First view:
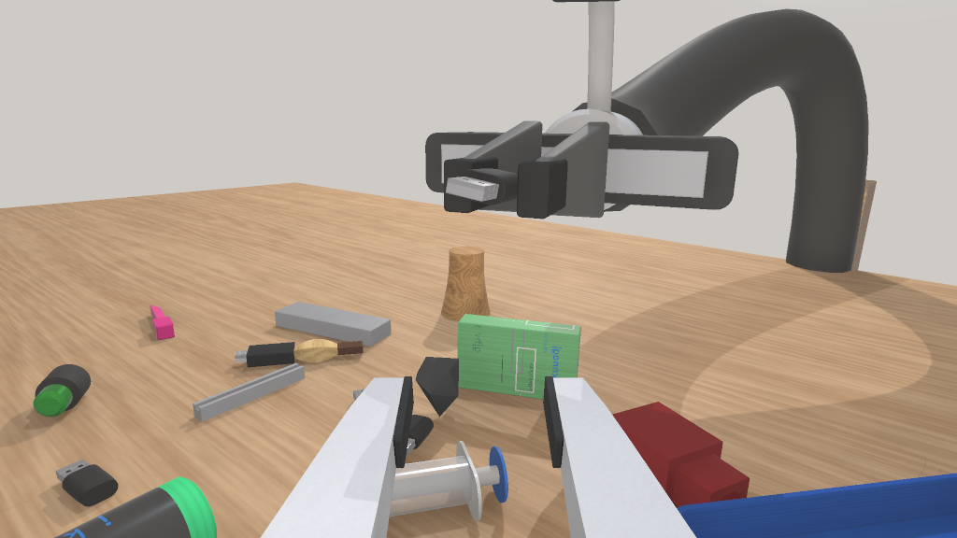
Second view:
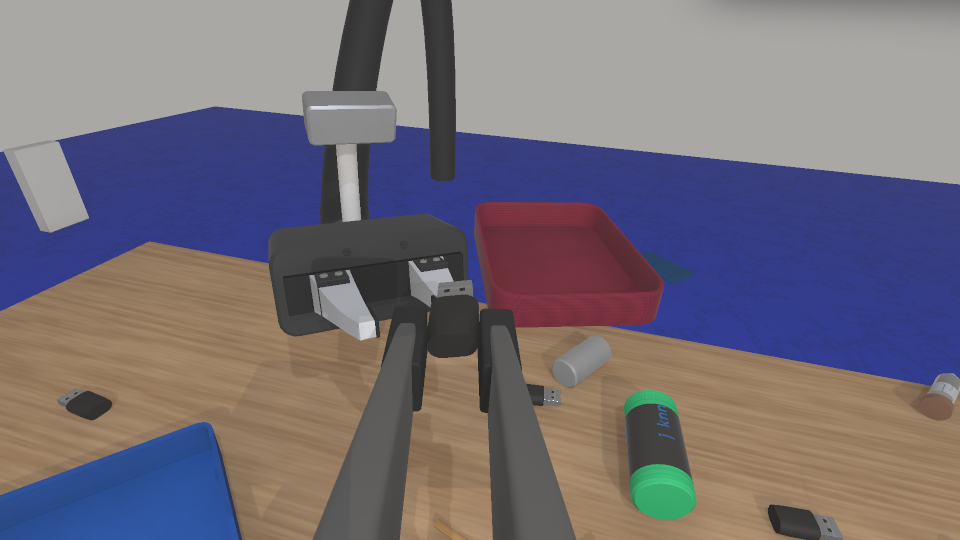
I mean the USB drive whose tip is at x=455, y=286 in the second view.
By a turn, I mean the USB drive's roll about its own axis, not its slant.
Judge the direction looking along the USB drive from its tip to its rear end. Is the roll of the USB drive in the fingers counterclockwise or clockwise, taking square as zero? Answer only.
clockwise

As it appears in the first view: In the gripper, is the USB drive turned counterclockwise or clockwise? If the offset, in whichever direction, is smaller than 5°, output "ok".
clockwise

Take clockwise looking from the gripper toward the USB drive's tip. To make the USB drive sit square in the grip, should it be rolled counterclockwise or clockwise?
clockwise
